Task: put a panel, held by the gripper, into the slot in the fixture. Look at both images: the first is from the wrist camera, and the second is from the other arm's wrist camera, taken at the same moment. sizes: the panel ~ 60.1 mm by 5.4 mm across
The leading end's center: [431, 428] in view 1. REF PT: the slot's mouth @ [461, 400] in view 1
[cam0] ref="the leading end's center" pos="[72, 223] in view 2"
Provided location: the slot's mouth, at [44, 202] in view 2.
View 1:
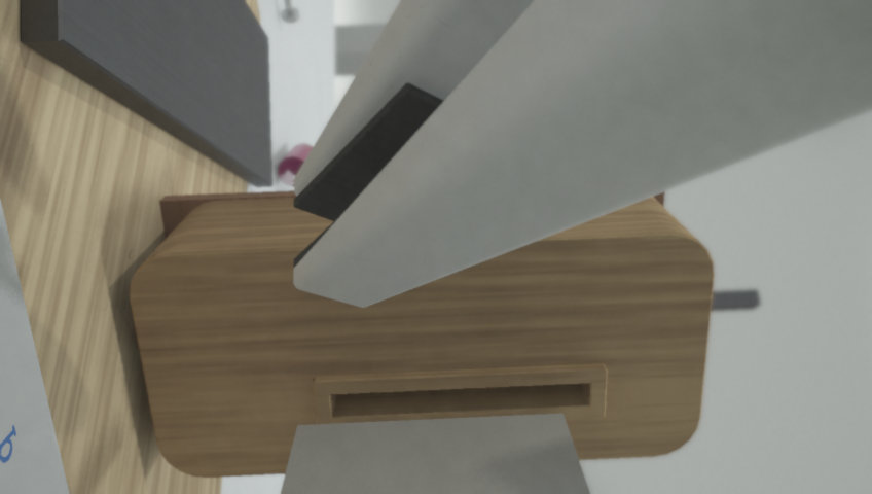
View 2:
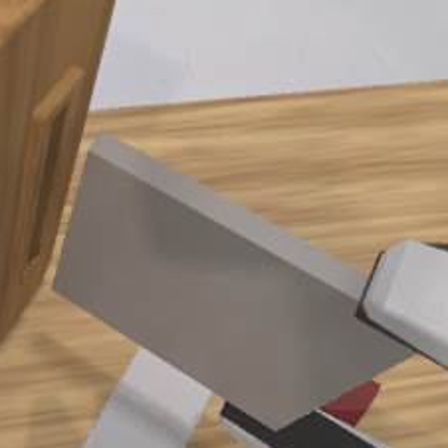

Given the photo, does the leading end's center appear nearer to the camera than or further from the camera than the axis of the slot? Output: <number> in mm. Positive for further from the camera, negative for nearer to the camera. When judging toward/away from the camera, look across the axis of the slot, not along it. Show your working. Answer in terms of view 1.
View 1: leading end at [431, 428], slot at [461, 400]
View 2: leading end at [72, 223], slot at [44, 202]
Let g be the gap along the axis, d the offset away from view 1's camera, and s the offset to the right in view 1
s ≈ -7.3 mm
In view 1 it looks 5.5 mm out along the axis: 0.53 g + 0.85 d + 0.03 s = 5.5
In view 2 it looks 7.6 mm out along the axis: 0.98 g + 0.1 d - 0.18 s = 7.6
Solving: g = 6.1 mm, d = 2.9 mm
Final answer: +2.9
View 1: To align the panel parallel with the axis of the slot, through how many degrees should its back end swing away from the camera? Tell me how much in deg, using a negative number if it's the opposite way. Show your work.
Leading end at [431, 428]
20 mm back along its center line: [433, 484]
If it were straight, that would be at [433, 485]
The difference has a component of 0.6 px nearer to the camera
At about 4.11 px/mm, that's 0.6 / 4.11 = 0.1 mm
Its back end leans asin(0.1 / 20) = 0° that way
Final answer: 0
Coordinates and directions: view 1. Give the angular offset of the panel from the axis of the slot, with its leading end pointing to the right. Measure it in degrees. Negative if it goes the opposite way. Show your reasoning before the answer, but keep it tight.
Leading end at [431, 428]
20 mm back along its center line: [433, 484]
If it were straight, that would be at [433, 485]
The difference has a component of 0.3 px to the right
At about 4.93 px/mm, that's 0.3 / 4.93 = 0.1 mm
Its back end leans asin(0.1 / 20) = 0° that way
Final answer: 0
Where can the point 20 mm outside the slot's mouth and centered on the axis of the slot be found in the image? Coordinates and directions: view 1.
[466, 451]
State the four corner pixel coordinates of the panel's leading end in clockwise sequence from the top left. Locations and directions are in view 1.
[297, 424], [562, 412], [562, 433], [300, 445]
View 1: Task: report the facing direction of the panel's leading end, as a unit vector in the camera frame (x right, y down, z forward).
[-0.03, -0.33, 0.94]
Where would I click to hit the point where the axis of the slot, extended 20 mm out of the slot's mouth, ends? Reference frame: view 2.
[128, 252]
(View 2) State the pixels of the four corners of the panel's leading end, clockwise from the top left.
[102, 130], [61, 273], [50, 289], [87, 149]
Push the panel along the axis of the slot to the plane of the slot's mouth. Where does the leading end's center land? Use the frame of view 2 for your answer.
[48, 209]
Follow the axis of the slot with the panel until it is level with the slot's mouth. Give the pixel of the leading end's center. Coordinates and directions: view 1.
[430, 414]
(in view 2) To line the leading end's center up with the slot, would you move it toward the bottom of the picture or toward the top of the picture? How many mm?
Up, 0.8 mm
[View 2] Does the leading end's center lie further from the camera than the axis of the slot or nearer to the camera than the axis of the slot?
Further
